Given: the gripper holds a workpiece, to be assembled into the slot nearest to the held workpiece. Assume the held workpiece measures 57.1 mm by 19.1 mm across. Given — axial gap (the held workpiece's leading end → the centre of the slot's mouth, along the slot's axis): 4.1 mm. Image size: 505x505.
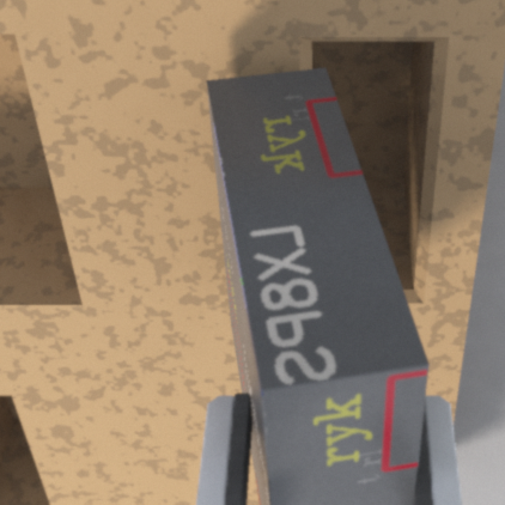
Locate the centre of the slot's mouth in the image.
[368, 186]

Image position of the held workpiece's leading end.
[273, 208]

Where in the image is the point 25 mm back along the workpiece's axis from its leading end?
[296, 309]

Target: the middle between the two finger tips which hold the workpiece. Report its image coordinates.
[329, 406]

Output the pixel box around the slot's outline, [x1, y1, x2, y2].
[311, 47, 435, 296]

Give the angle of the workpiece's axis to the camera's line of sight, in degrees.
41.5

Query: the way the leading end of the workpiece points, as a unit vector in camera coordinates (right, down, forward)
[-0.19, -0.65, 0.73]

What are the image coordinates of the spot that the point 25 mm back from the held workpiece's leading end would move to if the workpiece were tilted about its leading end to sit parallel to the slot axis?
[266, 312]

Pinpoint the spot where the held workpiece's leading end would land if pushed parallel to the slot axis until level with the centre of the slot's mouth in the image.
[274, 193]

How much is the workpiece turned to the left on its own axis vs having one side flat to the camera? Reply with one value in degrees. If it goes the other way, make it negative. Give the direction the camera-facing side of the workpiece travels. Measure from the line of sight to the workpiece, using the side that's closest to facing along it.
-7.5

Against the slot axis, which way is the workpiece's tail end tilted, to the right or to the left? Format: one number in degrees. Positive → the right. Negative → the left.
11.0

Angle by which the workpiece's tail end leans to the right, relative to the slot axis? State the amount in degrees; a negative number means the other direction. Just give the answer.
11.0

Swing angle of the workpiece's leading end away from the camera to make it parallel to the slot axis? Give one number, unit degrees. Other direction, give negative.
-0.3

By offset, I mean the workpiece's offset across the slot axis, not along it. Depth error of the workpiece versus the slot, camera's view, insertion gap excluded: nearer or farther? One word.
farther

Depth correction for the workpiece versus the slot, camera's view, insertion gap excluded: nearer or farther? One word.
nearer
